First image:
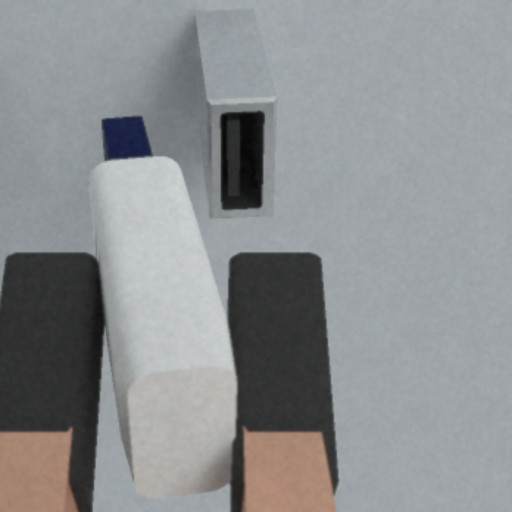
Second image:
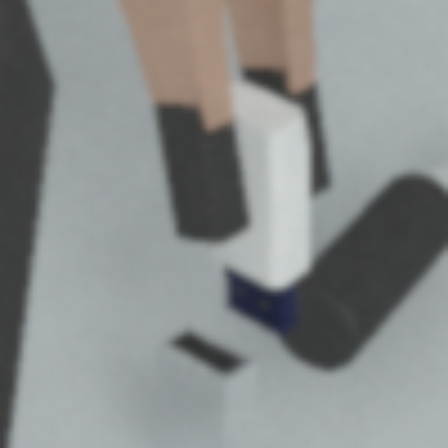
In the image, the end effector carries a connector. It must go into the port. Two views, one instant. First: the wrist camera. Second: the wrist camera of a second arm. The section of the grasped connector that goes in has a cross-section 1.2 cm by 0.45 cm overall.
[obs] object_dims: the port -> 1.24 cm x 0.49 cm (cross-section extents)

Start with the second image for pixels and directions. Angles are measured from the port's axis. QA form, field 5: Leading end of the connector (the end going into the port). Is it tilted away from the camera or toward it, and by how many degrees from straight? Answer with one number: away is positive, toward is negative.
5°

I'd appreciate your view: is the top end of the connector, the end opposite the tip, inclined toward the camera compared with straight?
Yes

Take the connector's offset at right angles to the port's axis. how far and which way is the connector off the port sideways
9 mm right

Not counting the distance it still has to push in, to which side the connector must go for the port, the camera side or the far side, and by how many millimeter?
To the camera side, 10 mm.

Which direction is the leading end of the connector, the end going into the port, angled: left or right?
right

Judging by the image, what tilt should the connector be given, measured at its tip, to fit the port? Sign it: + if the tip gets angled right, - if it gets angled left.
-4°

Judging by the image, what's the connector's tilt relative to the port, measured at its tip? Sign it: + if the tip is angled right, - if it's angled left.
4°
